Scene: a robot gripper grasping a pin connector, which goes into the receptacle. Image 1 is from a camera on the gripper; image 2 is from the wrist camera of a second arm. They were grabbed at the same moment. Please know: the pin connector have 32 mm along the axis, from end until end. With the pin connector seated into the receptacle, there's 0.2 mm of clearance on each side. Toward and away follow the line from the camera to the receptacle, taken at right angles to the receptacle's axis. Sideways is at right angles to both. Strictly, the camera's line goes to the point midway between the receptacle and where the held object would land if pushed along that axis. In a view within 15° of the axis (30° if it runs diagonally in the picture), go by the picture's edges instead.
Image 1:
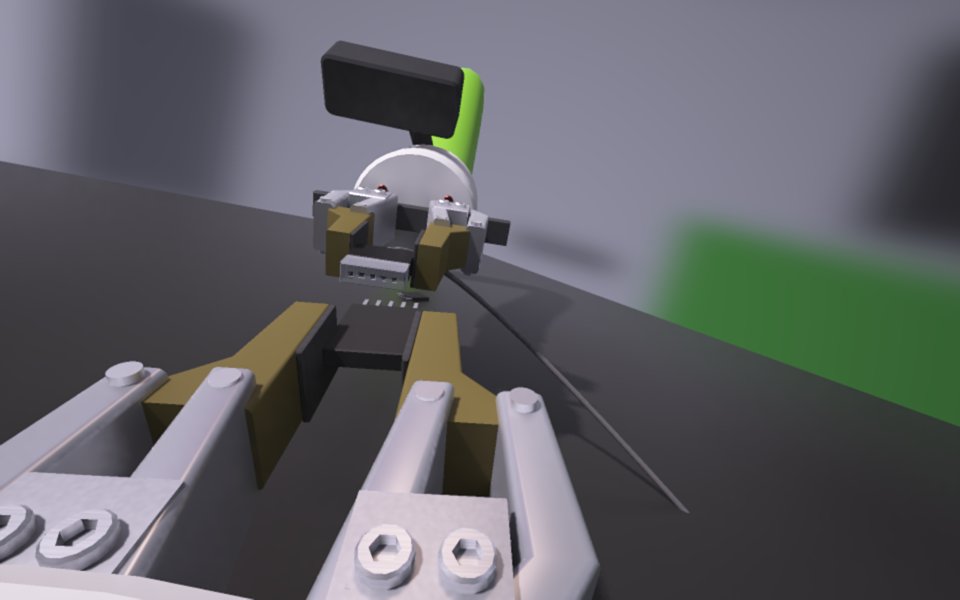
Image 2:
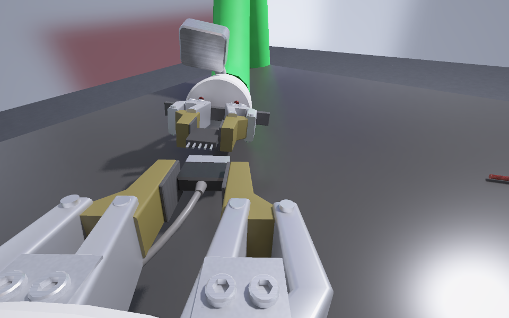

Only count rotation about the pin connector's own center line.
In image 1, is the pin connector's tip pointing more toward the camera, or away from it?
away
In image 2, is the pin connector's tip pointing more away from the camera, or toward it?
toward
